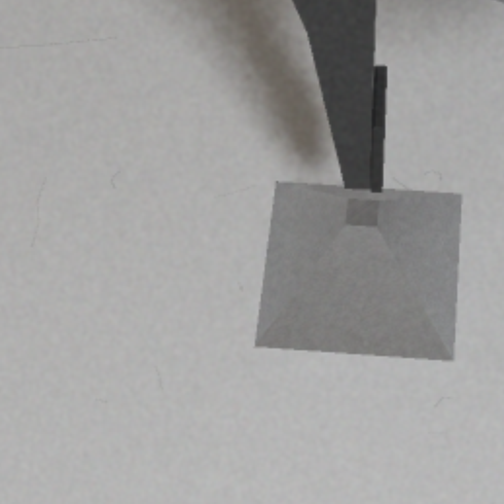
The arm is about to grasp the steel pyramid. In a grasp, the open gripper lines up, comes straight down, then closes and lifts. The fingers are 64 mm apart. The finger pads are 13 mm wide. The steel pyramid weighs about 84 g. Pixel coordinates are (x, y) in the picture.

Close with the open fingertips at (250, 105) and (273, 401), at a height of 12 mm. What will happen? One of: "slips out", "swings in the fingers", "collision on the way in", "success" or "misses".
misses
